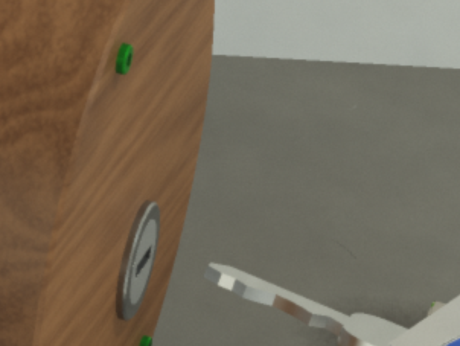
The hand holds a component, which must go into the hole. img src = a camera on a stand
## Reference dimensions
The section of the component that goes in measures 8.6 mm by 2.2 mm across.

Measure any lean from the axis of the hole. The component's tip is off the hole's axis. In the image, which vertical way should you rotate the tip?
Down
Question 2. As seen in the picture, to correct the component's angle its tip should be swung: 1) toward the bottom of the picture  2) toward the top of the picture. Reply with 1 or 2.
1
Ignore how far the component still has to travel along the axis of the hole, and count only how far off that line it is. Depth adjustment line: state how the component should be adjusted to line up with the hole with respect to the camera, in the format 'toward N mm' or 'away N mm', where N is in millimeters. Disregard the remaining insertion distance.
toward 9.0 mm
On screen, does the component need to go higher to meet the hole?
No
